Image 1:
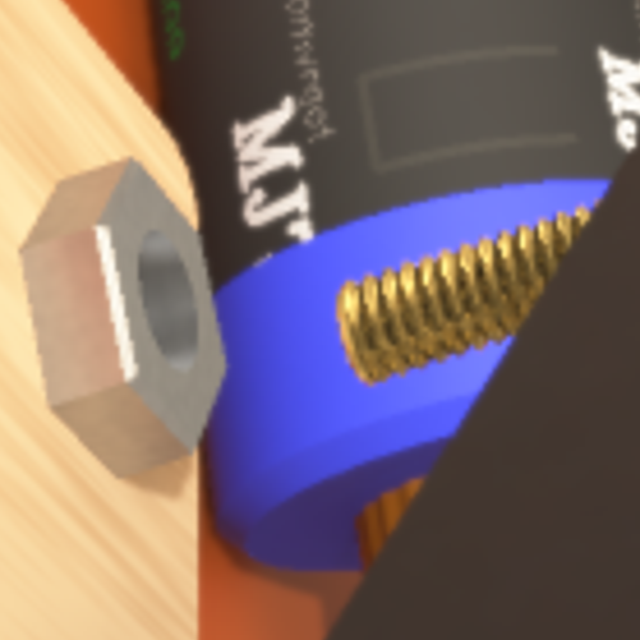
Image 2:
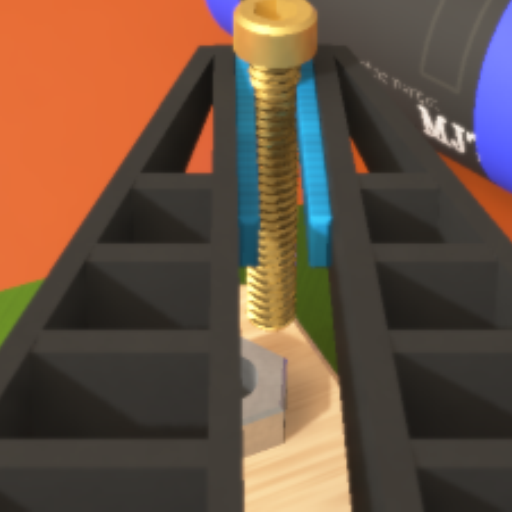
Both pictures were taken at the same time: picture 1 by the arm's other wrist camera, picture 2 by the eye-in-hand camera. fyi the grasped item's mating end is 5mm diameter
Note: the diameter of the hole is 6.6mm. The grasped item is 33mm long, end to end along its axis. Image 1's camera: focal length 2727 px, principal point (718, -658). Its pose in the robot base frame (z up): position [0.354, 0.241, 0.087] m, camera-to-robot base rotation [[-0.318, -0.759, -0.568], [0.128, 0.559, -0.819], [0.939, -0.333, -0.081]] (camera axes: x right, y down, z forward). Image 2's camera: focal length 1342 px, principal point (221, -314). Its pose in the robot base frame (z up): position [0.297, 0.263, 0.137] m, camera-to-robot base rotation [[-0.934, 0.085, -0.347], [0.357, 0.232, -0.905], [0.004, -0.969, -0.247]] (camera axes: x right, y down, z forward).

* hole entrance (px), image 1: (169, 300)
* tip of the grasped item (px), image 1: (355, 334)
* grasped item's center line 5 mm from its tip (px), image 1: (454, 302)
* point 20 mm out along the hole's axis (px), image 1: (567, 168)
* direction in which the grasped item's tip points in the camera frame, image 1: [-0.94, 0.33, 0.08]
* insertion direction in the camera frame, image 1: [-0.94, 0.33, 0.08]
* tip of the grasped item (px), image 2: (270, 314)
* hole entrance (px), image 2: (225, 376)
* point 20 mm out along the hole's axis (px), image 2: (226, 201)
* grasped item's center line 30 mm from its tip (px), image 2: (275, 37)
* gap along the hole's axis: 7.7 mm
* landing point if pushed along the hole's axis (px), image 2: (270, 381)
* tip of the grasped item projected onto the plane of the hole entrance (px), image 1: (203, 384)
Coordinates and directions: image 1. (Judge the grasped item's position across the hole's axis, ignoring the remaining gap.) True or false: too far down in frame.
True
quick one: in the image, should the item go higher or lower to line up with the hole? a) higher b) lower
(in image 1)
a
